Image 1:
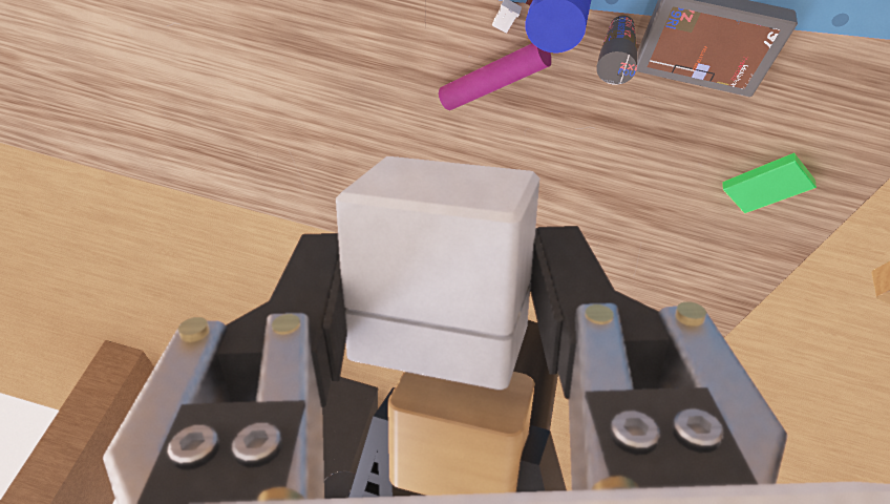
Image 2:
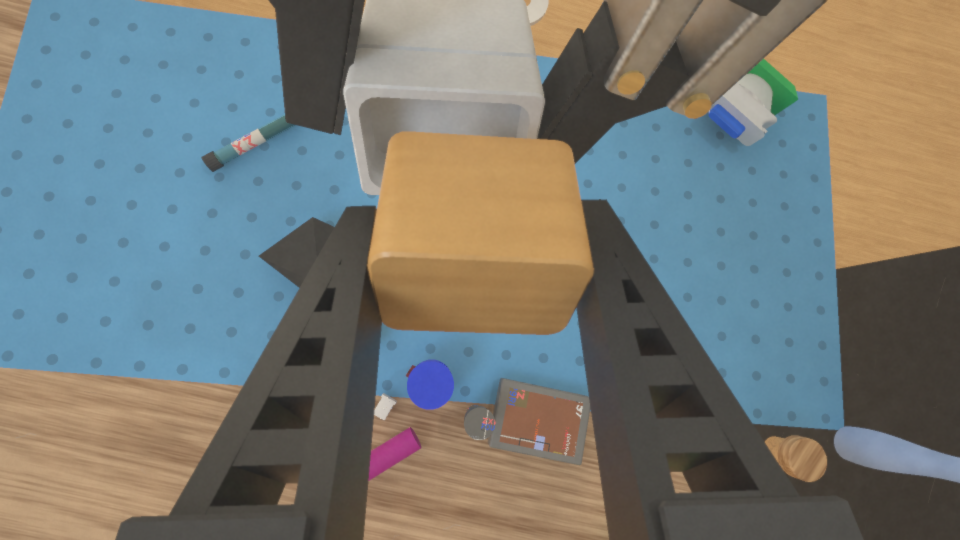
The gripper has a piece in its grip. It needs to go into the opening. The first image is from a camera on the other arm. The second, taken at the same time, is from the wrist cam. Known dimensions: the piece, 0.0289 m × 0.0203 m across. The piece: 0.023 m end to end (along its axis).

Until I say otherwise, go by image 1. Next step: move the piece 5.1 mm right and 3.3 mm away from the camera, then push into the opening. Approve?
Not yet. That move goes the wrong way. Shift the piece 5.1 mm left and 3.3 mm away from the camera. Then slide it straight in.
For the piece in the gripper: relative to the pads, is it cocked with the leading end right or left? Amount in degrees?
right, 1.3 deg
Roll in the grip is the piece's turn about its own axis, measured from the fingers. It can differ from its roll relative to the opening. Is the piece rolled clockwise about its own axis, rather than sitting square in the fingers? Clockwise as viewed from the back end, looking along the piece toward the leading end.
yes
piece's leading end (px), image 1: (463, 390)
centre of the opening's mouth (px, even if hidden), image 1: (440, 341)
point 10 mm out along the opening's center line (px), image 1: (440, 378)
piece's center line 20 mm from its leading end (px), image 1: (459, 457)
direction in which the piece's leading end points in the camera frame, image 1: [0.03, -0.88, -0.47]
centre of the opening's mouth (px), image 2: (445, 150)
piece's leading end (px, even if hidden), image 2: (478, 182)
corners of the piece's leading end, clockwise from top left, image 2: (389, 130), (573, 141), (548, 224), (399, 216)
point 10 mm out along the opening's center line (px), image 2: (444, 188)
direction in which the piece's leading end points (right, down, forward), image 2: [0.00, -0.82, 0.57]
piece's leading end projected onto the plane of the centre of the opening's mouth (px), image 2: (476, 143)
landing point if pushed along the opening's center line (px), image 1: (464, 350)
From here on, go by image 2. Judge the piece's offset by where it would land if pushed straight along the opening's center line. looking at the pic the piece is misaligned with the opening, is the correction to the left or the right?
to the left
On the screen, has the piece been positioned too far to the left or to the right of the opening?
It has been positioned too far to the right.
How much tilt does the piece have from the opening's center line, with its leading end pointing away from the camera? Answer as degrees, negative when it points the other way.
-1.0
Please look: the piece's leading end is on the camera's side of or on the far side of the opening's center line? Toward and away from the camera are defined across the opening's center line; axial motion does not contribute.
camera's side
